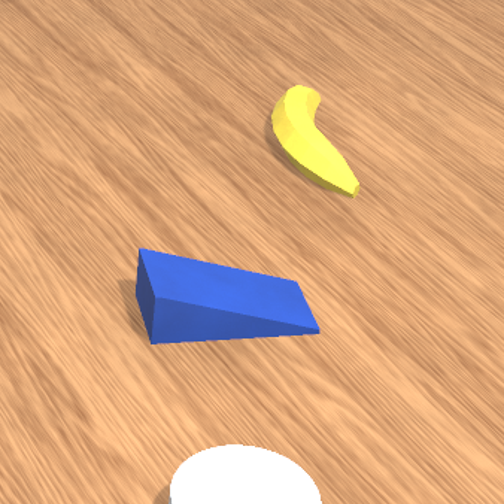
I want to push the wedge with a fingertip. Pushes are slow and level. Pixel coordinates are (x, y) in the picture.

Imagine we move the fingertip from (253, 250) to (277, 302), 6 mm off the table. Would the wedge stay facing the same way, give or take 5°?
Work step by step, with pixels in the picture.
In the picture, it goes mostly down.
The center of mass is at (205, 299). Projected to the push's height, it's at (204, 306).
The push's line passes right of the center of mass.
Pushing down, right of the center of mass, turns it clockwise.
Answer: No
